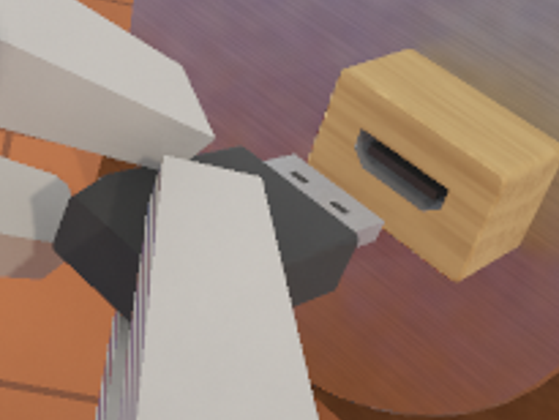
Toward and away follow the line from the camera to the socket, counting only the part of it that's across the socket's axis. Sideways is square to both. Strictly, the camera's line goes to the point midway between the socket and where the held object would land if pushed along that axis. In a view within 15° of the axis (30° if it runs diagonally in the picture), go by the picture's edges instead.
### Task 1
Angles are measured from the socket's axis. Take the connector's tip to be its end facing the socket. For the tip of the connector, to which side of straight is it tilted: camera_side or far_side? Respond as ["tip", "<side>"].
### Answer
["tip", "far_side"]
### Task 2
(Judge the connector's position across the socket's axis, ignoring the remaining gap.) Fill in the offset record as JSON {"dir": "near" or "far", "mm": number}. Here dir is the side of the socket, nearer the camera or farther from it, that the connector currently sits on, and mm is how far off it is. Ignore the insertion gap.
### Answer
{"dir": "near", "mm": 2.1}
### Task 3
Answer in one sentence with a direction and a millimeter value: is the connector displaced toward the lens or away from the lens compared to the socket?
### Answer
It is displaced 2.1 mm toward the lens.
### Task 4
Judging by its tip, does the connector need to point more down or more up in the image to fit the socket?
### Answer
up
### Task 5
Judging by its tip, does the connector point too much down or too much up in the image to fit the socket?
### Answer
down
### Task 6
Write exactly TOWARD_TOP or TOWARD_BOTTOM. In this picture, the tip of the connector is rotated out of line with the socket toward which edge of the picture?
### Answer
TOWARD_BOTTOM
